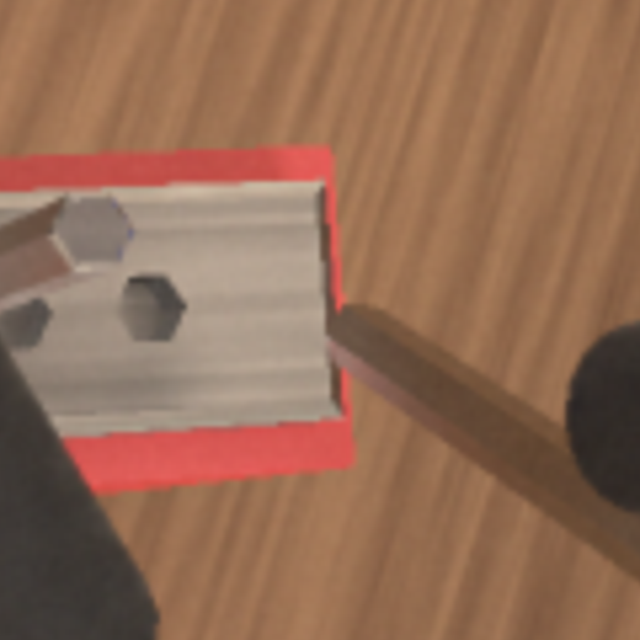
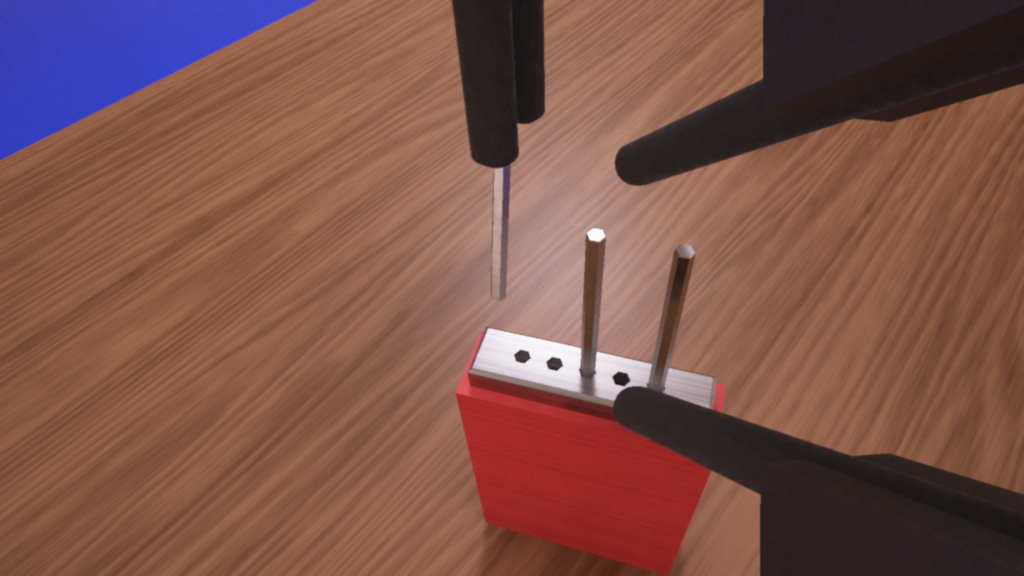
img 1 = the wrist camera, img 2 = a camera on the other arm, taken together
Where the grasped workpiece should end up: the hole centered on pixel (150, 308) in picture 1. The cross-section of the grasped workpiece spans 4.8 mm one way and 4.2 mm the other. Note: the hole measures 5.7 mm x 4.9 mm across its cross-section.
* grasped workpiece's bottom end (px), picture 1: [354, 333]
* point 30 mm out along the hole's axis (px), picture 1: [282, 267]
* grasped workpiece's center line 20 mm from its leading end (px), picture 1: [470, 412]
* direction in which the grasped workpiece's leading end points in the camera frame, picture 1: [-0.28, -0.32, 0.90]
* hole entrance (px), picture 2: [522, 356]
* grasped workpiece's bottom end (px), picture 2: [498, 297]
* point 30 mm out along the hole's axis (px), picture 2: [517, 295]
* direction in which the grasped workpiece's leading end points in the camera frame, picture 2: [-0.04, 0.85, 0.52]
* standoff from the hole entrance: 22.1 mm
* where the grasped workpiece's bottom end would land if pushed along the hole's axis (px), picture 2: [503, 341]
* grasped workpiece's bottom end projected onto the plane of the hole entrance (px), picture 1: [251, 357]
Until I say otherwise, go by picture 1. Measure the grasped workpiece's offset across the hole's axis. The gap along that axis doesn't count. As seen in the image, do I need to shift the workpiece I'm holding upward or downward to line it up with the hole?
upward
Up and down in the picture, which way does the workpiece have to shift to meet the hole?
Up
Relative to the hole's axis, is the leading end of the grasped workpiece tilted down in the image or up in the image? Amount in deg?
18° up
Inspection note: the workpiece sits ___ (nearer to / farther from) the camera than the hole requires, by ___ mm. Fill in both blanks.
Farther from, 6.6 mm
